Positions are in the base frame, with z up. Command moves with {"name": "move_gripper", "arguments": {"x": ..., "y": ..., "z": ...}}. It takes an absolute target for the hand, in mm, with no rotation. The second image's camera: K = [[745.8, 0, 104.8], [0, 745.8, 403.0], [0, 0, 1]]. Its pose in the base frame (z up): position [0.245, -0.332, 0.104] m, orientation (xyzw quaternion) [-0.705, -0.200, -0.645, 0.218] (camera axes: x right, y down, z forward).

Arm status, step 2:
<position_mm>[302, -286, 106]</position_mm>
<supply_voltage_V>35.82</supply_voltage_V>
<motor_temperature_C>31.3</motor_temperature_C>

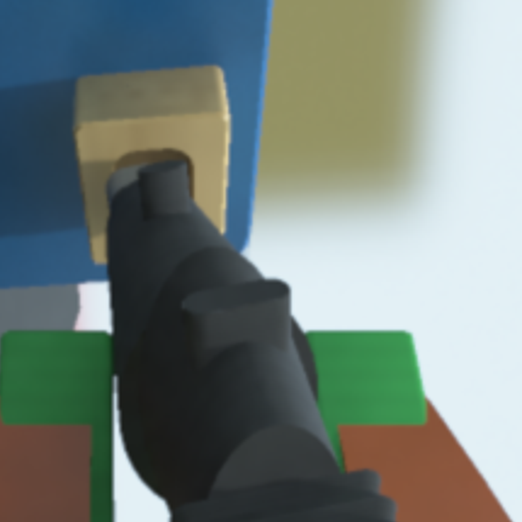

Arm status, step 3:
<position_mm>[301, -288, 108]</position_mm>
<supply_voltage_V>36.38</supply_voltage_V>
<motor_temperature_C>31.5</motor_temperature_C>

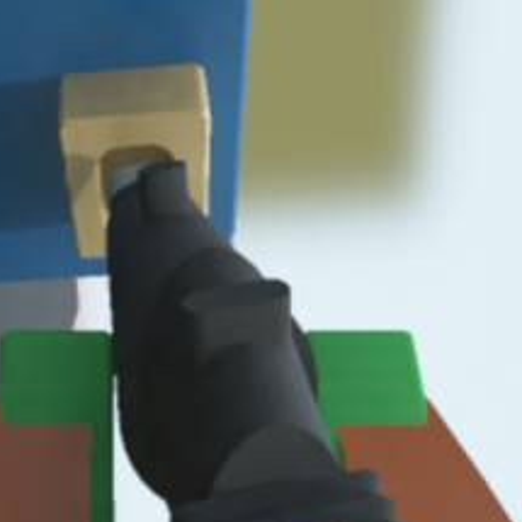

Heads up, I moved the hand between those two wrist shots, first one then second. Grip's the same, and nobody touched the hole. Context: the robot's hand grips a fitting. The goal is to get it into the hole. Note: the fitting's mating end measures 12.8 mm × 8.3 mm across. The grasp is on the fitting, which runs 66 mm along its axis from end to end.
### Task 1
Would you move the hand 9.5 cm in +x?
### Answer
{"name": "move_gripper", "arguments": {"x": 396, "y": -288, "z": 108}}
